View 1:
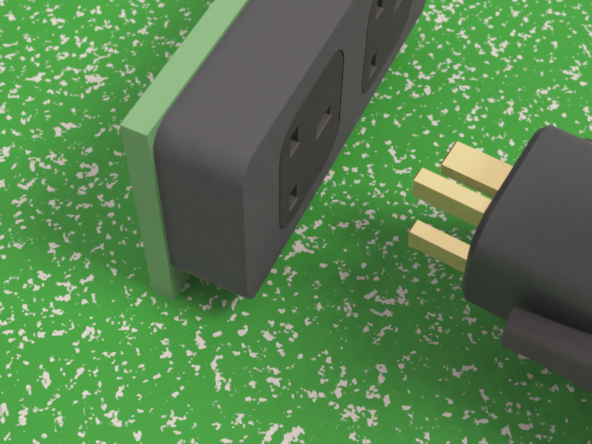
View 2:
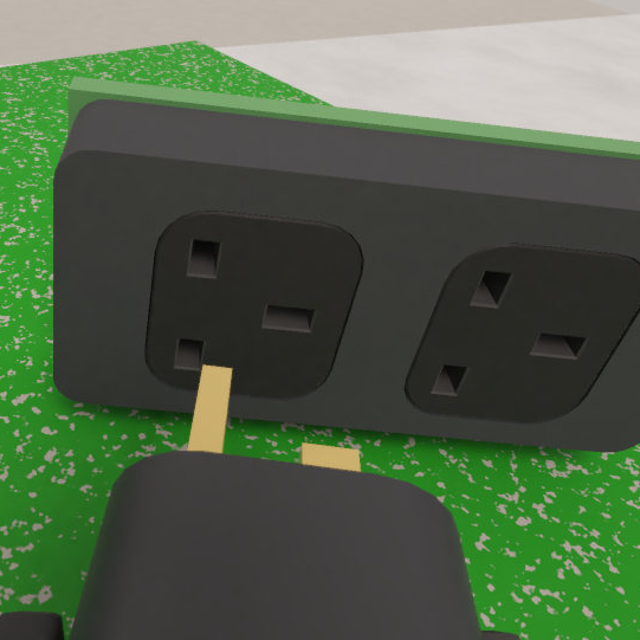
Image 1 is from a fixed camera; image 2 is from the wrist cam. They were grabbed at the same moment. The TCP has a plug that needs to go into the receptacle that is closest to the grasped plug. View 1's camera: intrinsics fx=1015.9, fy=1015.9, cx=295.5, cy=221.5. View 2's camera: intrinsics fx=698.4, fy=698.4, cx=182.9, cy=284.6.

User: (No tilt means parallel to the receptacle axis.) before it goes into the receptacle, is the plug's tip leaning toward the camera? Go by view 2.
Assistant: no
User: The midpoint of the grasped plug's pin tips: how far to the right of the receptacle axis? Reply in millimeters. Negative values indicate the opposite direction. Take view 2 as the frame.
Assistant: 2.4
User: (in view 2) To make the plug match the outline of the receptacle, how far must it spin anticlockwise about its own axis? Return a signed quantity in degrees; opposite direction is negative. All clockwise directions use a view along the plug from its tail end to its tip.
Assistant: -4.3
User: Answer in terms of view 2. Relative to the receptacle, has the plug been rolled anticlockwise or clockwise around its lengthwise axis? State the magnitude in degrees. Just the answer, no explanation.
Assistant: anticlockwise, 4.3°
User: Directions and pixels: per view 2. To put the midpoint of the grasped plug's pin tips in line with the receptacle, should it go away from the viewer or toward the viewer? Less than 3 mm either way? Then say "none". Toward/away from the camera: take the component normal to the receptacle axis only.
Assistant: none
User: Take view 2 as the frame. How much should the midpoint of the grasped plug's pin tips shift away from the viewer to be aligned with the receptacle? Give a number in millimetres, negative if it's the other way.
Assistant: -0.5
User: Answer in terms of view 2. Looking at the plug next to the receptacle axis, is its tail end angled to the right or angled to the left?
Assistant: left
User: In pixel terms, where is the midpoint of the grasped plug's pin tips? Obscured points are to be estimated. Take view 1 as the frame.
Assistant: (432, 178)
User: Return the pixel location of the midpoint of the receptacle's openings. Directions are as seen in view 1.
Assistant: (311, 141)
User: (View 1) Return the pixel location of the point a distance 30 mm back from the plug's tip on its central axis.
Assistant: (547, 232)
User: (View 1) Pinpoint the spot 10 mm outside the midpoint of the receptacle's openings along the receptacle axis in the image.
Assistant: (348, 155)
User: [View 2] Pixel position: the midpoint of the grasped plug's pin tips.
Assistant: (276, 446)
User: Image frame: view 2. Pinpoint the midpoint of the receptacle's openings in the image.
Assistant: (248, 314)
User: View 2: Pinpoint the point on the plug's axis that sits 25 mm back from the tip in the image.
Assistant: (269, 604)
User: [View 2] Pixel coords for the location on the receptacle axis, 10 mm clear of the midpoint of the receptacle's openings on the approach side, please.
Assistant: (251, 351)
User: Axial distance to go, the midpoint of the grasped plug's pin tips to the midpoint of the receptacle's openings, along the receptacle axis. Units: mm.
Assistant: 30.9 mm
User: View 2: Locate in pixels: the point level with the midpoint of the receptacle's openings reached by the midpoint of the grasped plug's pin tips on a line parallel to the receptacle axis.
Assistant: (262, 315)
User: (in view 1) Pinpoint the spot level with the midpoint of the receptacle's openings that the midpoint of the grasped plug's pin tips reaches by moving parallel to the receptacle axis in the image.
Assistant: (315, 134)
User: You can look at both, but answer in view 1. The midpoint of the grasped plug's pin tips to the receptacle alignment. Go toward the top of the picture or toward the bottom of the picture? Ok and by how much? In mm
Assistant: down, 2.0 mm
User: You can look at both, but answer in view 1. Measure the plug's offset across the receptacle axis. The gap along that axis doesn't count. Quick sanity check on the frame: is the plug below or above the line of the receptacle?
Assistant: Above
